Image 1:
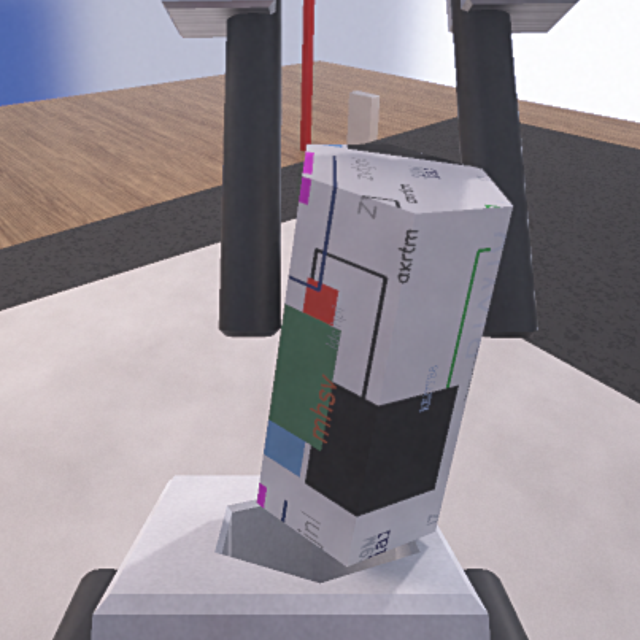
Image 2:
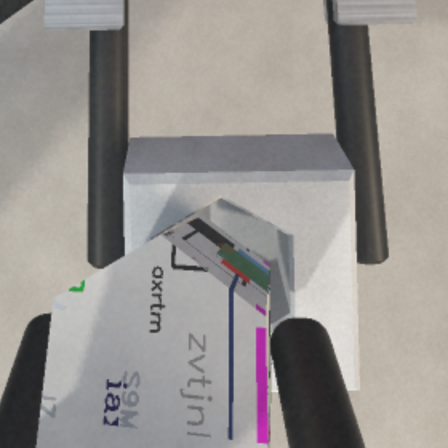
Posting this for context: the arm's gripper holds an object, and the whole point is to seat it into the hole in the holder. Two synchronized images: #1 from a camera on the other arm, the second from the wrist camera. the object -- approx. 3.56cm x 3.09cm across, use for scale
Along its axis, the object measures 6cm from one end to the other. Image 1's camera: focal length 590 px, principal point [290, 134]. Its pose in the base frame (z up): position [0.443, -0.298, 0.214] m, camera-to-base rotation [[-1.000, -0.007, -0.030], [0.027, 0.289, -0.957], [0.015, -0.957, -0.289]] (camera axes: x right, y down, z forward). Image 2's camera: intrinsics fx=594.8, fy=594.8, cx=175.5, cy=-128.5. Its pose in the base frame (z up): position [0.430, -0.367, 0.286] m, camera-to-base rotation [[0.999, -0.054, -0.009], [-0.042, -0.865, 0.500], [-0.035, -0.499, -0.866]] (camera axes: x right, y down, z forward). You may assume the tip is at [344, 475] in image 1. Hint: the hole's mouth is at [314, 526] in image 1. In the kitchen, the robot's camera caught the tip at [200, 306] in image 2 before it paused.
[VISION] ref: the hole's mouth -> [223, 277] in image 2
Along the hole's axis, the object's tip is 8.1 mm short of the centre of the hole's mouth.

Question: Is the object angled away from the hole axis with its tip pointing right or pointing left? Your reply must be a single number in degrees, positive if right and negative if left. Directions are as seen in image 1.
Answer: -9
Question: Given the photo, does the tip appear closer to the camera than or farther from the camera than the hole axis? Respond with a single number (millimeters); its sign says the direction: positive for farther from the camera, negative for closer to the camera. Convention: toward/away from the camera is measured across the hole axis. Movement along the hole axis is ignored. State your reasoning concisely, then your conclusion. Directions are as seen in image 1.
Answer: Image 1: tip at [344, 475], hole at [314, 526]
Image 2: tip at [200, 306], hole at [223, 277]
Let g be the gap along the axis, d the offset away from image 1's camera, and s the offset to the right in image 1
s ≈ 5.5 mm
In image 1 it looks 8.0 mm out along the axis: 0.93 g + 0.36 d - 0.01 s = 8.0
In image 2 it looks 4.9 mm out along the axis: 0.56 g + 0.82 d - 0.12 s = 4.9
Solving: g = 8.2 mm, d = 1.2 mm
=> 1.2
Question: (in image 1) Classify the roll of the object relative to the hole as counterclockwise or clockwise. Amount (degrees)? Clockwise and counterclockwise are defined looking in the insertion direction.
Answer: clockwise, 2°
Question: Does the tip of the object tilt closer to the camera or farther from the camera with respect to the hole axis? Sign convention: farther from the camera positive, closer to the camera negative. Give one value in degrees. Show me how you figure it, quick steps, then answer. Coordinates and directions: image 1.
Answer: If it were straight, the object would be seen about 73° from end-on
It's seen about 47° from end-on
Its tail end leans 73 - 47 = 26° closer to the camera, so its tip points farther from the camera
=> 26
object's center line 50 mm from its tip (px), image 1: [389, 227]
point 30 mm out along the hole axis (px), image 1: [313, 352]
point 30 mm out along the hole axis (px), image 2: [234, 385]
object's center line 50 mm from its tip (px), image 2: [164, 367]
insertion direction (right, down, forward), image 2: [0.01, 0.01, 1.00]
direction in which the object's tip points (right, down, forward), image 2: [0.15, 0.46, 0.88]
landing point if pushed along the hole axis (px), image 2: [199, 282]
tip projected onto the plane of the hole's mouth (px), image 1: [345, 524]
